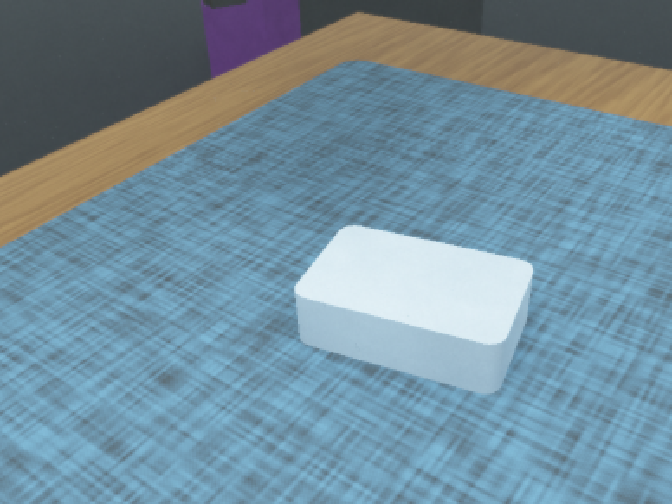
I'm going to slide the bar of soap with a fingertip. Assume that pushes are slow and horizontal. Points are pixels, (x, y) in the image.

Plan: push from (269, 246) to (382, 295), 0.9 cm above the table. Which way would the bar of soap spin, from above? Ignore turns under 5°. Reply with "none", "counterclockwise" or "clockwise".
none
